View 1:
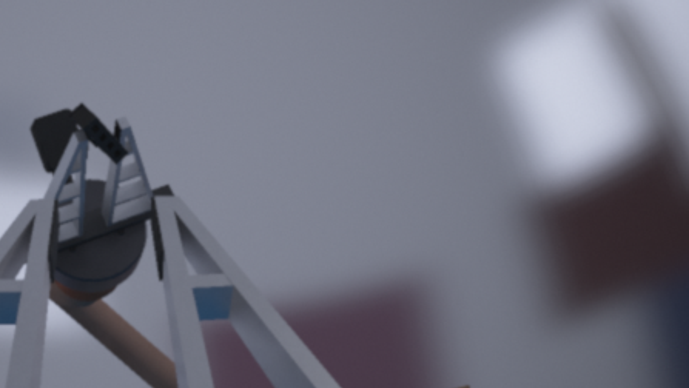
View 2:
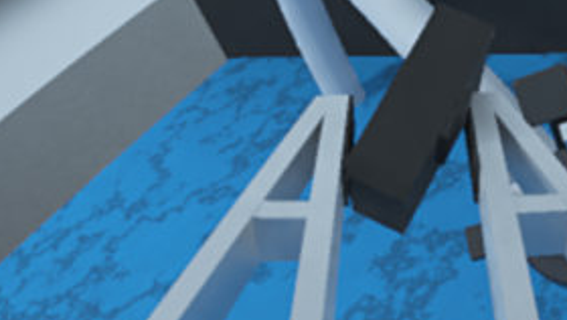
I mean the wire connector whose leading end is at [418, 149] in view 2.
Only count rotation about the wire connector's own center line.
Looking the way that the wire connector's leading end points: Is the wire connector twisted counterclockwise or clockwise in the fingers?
Clockwise
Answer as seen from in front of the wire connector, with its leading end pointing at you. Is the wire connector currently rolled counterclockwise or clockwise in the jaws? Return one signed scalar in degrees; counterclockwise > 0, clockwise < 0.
28
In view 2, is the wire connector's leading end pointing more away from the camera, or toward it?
Away
